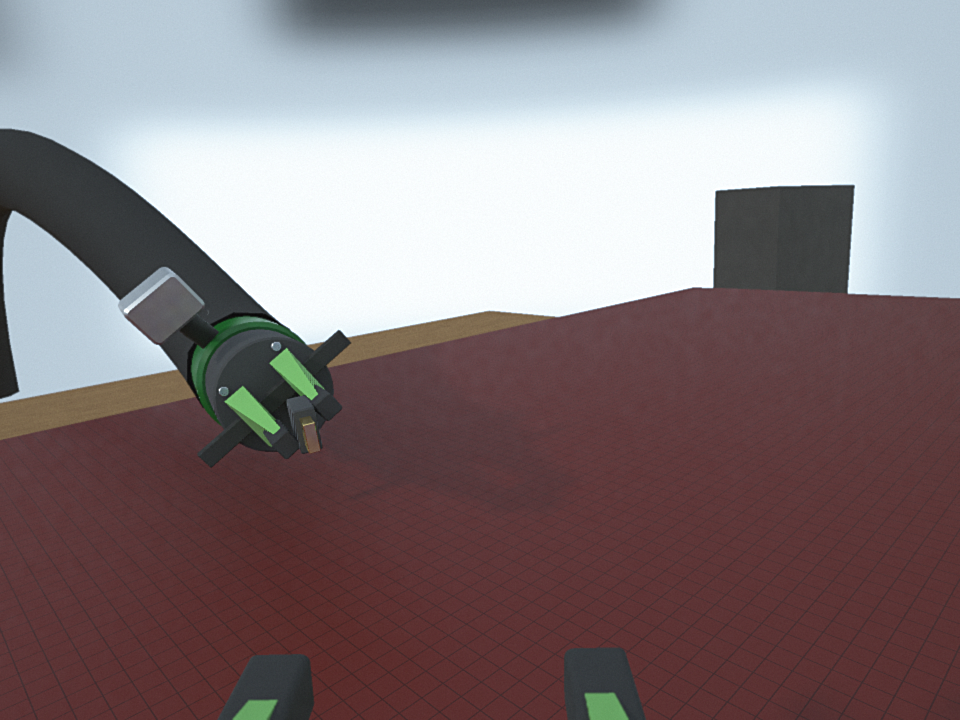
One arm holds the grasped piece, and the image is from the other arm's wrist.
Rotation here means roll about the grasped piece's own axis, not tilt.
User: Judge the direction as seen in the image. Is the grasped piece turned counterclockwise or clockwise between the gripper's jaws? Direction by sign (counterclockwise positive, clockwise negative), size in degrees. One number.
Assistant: -29.3
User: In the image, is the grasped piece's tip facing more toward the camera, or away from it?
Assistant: Toward
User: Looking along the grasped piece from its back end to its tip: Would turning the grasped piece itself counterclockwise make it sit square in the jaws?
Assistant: No
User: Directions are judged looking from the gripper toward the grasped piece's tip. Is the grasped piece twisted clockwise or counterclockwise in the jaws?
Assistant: Counterclockwise
